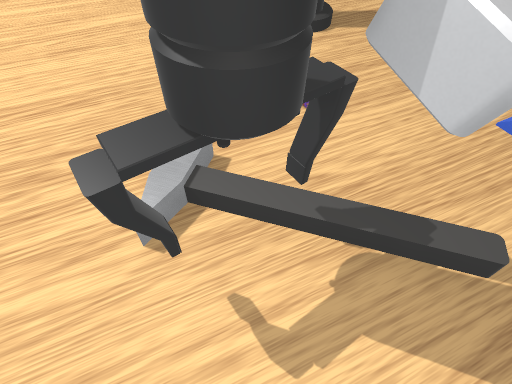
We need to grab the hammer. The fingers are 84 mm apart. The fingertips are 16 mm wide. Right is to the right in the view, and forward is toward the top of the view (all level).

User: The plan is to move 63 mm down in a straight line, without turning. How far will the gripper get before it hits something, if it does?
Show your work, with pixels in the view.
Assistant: Path of the gripper's tip: (239, 207) to (241, 257)
Height above the table: 54 mm to -9 mm
After 35 mm, a finger hits the hammer at (281, 202).
Answer: About 35 mm
